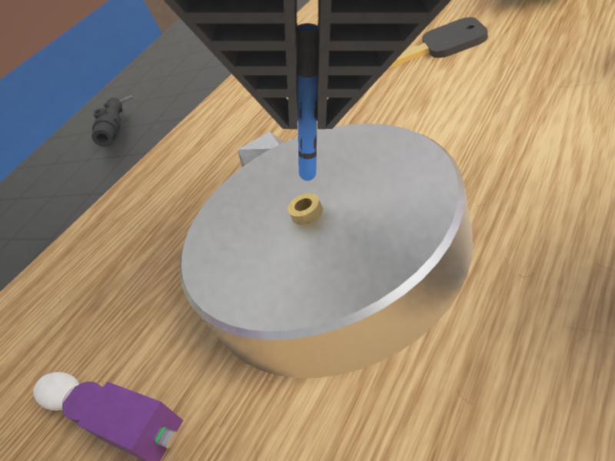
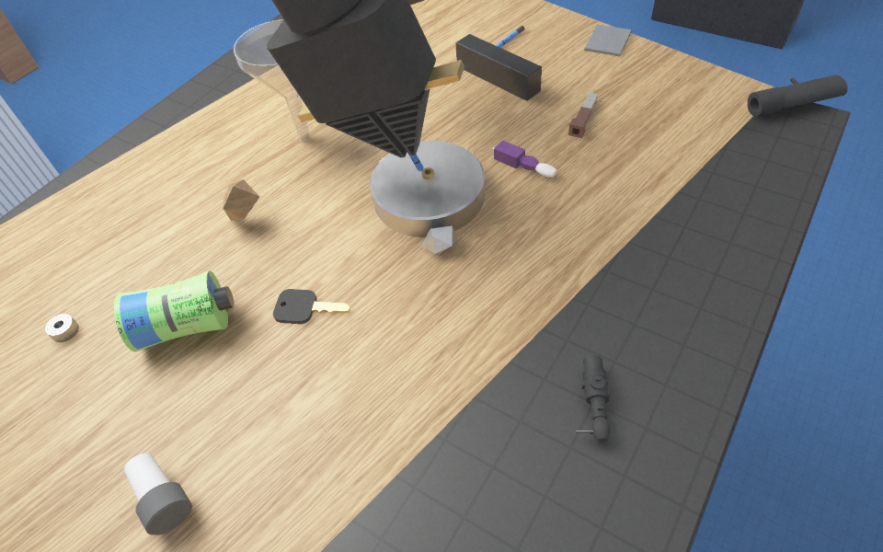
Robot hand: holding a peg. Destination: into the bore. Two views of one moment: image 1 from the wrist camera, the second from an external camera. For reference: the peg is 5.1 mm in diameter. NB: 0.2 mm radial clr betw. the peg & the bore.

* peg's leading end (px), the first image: (307, 179)
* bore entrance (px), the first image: (303, 204)
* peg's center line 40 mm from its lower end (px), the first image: (307, 39)
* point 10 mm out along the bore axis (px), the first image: (290, 178)
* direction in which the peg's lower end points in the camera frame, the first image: [0.00, 0.73, 0.68]
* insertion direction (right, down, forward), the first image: [0.34, 0.69, 0.64]
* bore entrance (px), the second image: (427, 171)
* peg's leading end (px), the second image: (421, 170)
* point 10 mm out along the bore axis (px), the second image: (426, 161)
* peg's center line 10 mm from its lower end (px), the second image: (416, 160)
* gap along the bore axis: 5.1 mm
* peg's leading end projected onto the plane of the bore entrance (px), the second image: (422, 175)
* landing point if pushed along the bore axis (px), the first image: (313, 192)
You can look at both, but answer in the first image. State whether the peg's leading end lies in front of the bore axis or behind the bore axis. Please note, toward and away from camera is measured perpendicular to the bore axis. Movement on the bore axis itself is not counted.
behind
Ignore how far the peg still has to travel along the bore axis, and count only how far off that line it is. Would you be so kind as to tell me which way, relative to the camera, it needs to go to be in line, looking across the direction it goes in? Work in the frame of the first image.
Toward the camera
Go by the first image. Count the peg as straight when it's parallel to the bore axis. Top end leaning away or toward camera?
toward
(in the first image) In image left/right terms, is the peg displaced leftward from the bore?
No
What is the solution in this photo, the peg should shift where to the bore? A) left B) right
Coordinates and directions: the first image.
A
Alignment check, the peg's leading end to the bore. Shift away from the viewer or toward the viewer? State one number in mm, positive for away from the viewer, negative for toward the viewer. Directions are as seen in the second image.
3.3
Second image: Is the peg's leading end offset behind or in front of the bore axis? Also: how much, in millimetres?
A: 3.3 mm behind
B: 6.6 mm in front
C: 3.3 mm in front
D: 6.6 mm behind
C
